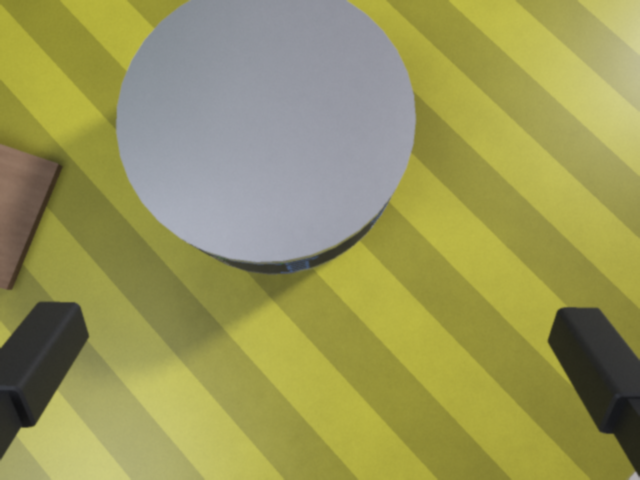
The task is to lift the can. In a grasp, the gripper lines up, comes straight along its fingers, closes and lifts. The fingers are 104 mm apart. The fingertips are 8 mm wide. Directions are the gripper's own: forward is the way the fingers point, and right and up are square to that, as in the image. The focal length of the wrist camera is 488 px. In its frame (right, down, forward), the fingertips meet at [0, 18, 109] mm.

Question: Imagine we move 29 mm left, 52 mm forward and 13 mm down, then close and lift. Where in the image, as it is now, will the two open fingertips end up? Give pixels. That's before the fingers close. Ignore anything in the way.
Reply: [74, 248] and [390, 251]

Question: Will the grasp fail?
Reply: Yes.
